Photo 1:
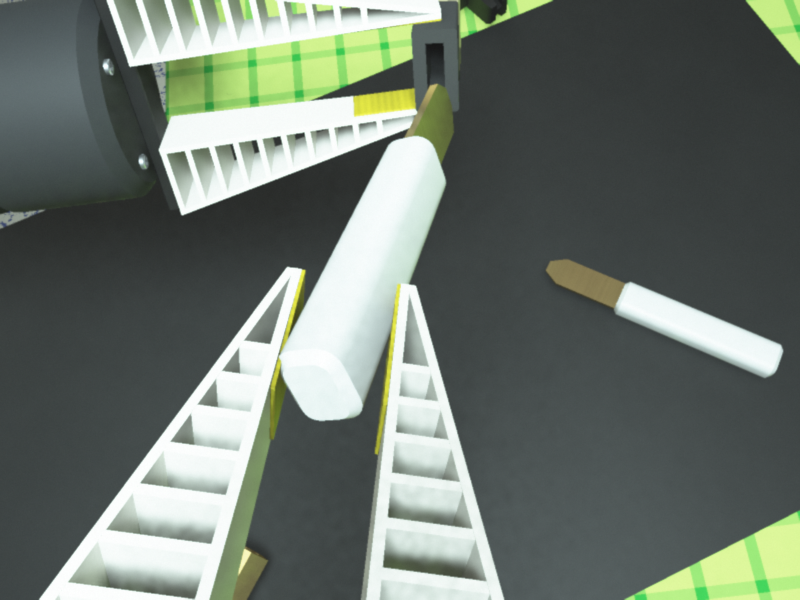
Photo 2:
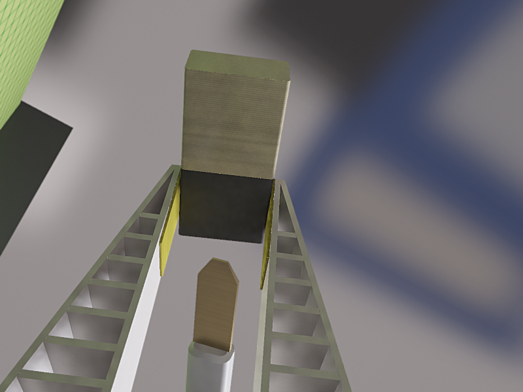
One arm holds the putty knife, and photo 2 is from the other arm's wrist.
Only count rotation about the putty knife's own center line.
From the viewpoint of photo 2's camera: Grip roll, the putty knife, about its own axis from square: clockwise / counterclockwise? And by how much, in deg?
Clockwise, 27°

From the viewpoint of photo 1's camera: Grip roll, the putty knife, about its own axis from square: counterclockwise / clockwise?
Counterclockwise

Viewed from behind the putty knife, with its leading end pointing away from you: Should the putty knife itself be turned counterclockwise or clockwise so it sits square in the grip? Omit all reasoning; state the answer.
Clockwise
